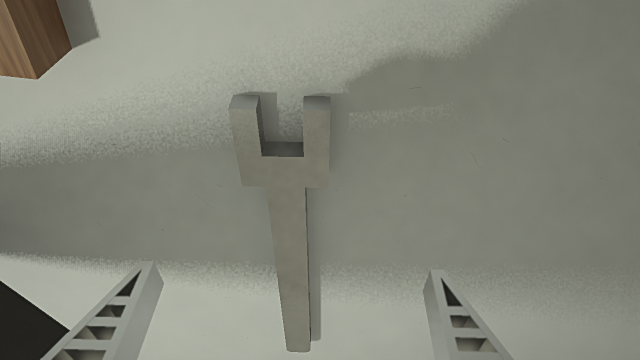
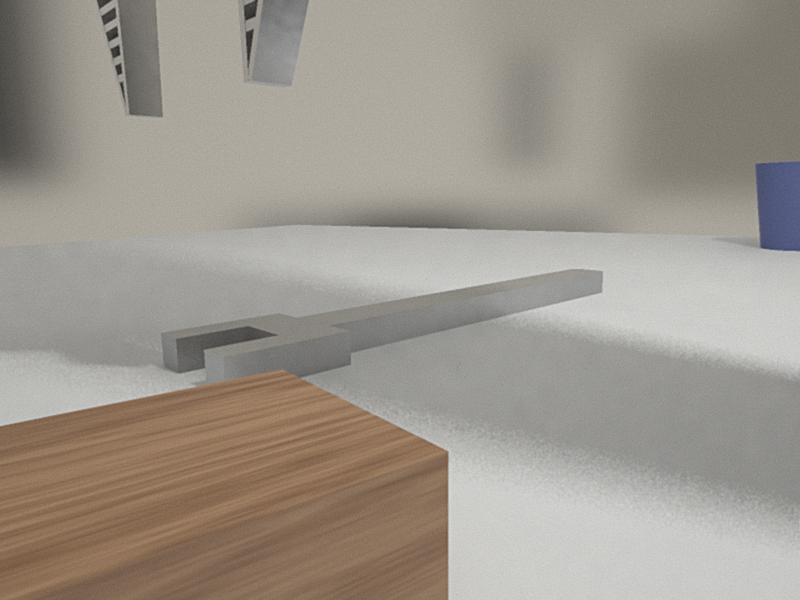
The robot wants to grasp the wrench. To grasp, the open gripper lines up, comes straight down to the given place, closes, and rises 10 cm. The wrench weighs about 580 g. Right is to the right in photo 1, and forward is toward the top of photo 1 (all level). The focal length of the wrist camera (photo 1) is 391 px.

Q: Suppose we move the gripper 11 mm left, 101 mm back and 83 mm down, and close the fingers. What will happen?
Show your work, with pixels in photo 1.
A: Open fingertips: (226, 251) and (358, 255)
Their height above the table: 7 mm
Way in: clear.
The fingers overlap it by 6 mm from their tips.
Width at the pads: 20 mm
Once gripped, the pads press on it head-on.
Weight: about 580 g
Center of mass: (291, 252), 0 mm horizontally from the middle of where it's gripped
The pads can hold that.
Answer: It's held firmly, and lifts cleanly.

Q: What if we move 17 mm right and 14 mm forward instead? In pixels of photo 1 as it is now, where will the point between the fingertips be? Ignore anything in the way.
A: (346, 251)

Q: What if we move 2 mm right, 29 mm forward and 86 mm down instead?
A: (310, 70)

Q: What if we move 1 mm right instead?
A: (296, 276)
